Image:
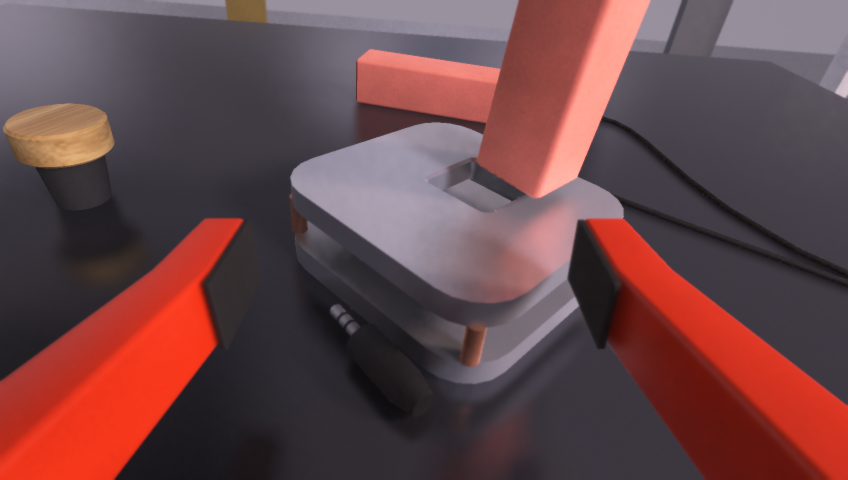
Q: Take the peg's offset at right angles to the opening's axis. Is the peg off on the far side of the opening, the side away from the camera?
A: Yes
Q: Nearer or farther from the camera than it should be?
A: farther
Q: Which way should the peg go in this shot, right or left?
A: It should go left.
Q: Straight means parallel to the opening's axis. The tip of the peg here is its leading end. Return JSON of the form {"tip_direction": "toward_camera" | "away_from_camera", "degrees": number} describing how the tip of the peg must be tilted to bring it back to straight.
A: {"tip_direction": "toward_camera", "degrees": 2}
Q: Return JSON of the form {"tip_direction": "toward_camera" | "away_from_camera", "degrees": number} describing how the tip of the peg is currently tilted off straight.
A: {"tip_direction": "away_from_camera", "degrees": 2}
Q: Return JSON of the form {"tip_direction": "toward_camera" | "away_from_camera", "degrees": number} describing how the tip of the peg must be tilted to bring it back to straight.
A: {"tip_direction": "toward_camera", "degrees": 2}
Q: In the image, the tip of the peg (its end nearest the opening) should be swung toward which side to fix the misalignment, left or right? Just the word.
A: right
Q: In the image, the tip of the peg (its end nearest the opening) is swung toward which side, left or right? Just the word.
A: left
